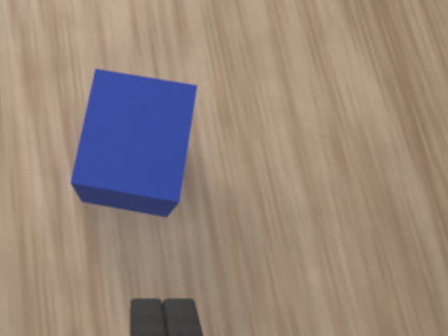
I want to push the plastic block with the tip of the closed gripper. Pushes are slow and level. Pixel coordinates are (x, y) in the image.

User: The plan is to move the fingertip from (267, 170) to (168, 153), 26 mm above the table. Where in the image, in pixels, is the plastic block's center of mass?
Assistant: (134, 149)

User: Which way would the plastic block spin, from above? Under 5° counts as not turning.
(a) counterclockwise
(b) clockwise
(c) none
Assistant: c
